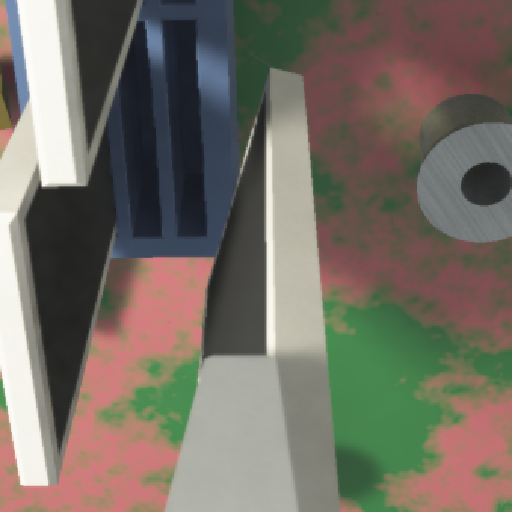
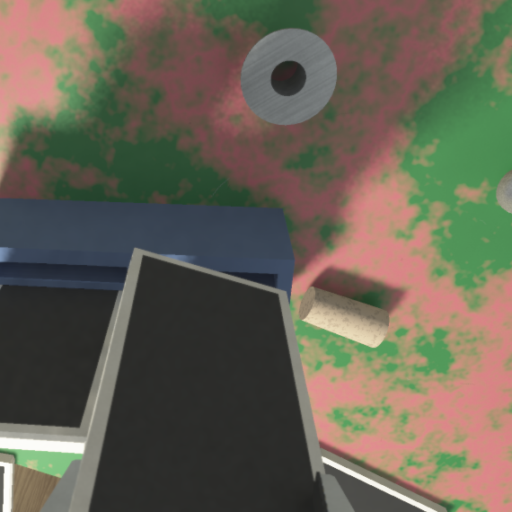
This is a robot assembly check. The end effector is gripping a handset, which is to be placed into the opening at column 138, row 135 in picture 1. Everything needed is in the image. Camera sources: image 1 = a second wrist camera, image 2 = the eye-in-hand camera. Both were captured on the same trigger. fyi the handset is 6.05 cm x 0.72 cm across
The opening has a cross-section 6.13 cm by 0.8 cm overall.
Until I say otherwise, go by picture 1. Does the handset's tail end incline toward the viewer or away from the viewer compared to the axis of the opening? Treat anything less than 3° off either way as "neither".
neither
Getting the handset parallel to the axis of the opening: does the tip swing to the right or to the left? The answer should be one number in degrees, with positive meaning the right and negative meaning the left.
0
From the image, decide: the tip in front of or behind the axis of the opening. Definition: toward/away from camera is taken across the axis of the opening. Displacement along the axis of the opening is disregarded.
In front
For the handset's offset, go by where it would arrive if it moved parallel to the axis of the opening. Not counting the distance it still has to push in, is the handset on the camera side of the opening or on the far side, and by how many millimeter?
On the camera side, 4 mm.
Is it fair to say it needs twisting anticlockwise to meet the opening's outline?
Yes
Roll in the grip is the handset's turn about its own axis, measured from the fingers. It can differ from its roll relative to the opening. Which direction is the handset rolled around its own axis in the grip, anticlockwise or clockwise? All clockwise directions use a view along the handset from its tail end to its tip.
Clockwise
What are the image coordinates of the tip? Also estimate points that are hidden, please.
(251, 186)
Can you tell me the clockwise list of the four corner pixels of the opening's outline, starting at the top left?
(112, 22), (145, 21), (161, 237), (132, 237)
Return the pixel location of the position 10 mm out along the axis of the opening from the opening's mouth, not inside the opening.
(134, 153)
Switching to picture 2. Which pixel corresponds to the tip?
(208, 275)
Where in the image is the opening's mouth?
(204, 302)
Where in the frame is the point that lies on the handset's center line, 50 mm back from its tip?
(207, 356)
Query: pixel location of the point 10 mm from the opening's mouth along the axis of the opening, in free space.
(204, 315)
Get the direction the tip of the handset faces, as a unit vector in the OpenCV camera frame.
[0.07, -0.45, 0.89]
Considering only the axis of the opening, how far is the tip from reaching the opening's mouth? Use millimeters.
26 mm
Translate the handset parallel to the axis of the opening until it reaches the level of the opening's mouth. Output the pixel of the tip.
(209, 245)
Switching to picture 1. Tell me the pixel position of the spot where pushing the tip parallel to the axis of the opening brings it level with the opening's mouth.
(251, 135)
